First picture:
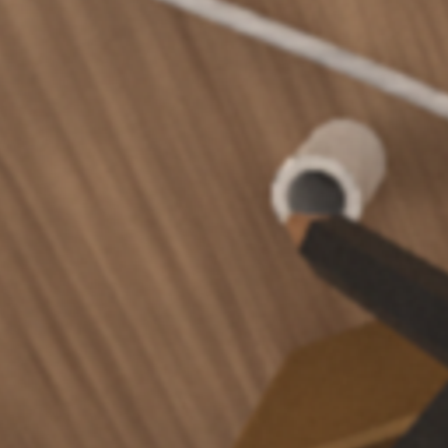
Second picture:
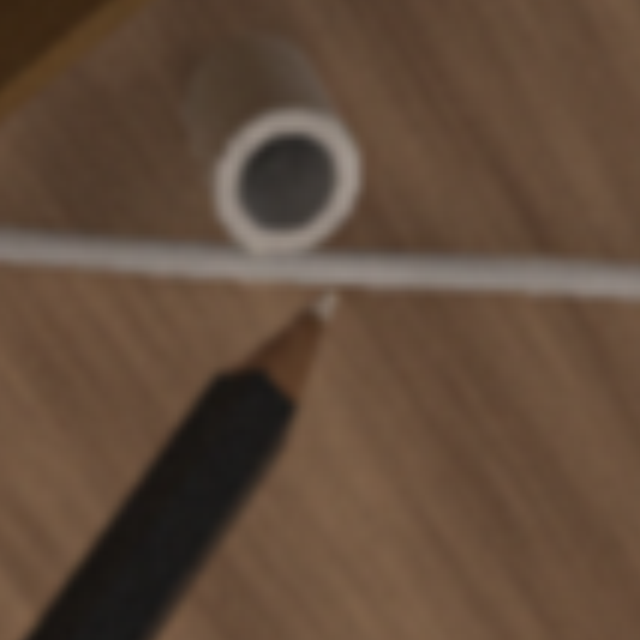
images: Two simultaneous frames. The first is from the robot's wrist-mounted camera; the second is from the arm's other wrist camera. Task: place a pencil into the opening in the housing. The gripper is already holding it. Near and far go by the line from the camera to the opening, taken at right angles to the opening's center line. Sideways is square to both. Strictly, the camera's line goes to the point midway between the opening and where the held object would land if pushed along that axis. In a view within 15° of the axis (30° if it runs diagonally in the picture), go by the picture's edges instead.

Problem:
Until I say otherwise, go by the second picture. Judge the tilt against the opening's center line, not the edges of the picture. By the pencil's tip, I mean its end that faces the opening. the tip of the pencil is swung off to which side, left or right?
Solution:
right
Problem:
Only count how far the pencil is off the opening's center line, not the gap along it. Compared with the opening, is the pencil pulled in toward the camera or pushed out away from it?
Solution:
Pushed out
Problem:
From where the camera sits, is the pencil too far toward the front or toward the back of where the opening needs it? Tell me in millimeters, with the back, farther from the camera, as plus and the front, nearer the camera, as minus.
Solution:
+3.8 mm
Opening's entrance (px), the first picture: (316, 199)
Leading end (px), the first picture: (284, 216)
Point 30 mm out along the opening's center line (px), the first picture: (279, 248)
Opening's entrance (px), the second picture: (286, 183)
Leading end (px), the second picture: (330, 295)
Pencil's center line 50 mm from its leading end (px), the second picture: (134, 577)
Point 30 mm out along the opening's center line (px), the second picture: (331, 279)
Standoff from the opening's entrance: 24.7 mm
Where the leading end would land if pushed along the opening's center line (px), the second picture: (294, 215)
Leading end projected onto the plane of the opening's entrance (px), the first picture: (314, 178)
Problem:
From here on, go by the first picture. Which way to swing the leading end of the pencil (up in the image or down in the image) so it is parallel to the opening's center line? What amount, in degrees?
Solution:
Up, 2 degrees
